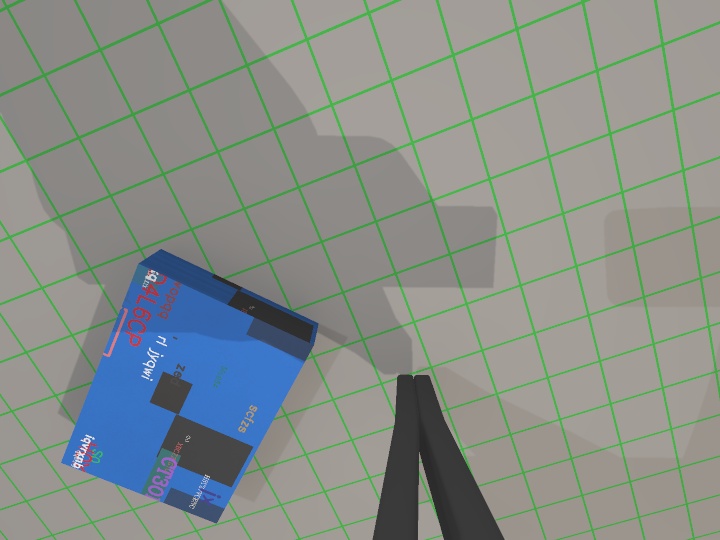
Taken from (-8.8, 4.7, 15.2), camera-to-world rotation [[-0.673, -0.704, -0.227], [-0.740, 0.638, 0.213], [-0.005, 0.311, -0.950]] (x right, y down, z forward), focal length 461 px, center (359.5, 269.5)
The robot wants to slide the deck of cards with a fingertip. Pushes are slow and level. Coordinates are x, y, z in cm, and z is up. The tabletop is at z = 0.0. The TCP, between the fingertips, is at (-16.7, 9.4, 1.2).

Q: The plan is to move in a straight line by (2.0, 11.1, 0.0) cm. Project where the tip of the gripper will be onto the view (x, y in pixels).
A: (163, 523)

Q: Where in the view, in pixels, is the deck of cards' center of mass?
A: (190, 392)

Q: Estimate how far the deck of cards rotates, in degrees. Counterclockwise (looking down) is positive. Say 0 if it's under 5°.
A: -20

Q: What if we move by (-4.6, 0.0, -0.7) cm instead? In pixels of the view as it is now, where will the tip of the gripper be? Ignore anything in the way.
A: (488, 457)

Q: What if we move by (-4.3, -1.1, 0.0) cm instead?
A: (512, 448)
